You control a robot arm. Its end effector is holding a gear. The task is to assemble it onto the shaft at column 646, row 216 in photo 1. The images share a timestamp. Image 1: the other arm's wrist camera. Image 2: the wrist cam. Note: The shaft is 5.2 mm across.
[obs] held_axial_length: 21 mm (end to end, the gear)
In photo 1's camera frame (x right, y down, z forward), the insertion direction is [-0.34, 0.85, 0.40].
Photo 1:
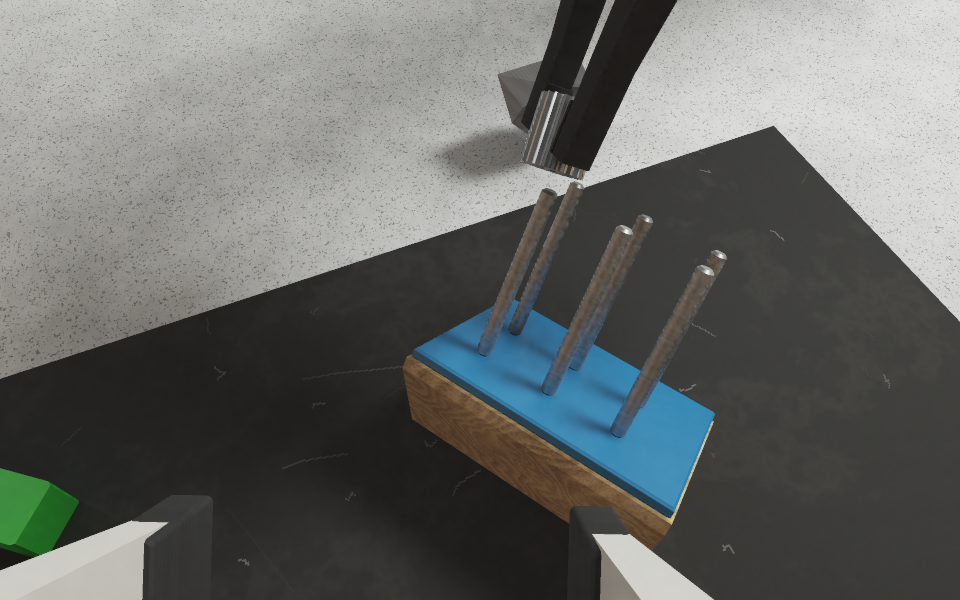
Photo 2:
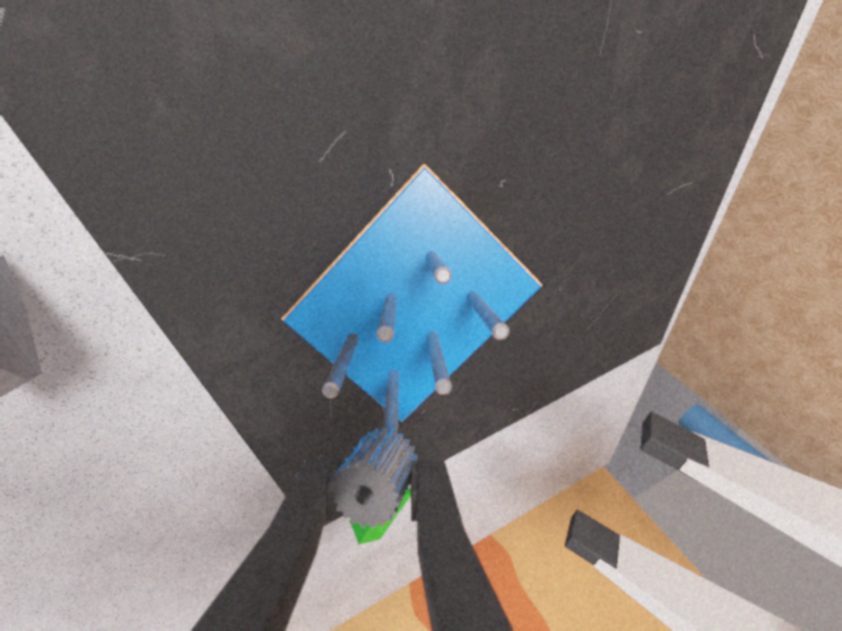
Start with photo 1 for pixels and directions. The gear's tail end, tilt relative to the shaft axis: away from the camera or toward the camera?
Away

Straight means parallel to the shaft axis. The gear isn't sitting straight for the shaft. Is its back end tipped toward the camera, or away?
Away

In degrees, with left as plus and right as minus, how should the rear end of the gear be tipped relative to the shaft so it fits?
-6°

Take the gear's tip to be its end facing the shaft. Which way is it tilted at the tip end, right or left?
right

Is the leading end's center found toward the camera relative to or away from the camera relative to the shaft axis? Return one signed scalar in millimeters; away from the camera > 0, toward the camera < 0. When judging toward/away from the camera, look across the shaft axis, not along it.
-19.7

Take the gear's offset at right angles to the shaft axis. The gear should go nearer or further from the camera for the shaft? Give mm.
Further, 19.7 mm.

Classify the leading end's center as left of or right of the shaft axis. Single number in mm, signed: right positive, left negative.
-32.8
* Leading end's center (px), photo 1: [551, 170]
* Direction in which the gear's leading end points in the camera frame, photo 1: [-0.30, 0.94, 0.15]
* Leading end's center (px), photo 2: [387, 457]
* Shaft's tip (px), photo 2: [385, 335]
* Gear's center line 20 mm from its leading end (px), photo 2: [364, 494]
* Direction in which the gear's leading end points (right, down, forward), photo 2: [0.23, -0.18, 0.96]
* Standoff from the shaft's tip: 5.7 mm
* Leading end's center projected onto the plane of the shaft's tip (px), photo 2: [388, 447]
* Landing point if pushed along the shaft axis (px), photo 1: [543, 188]

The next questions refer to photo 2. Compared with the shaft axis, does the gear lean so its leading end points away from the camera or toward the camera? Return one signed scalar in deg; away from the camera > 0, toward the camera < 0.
1
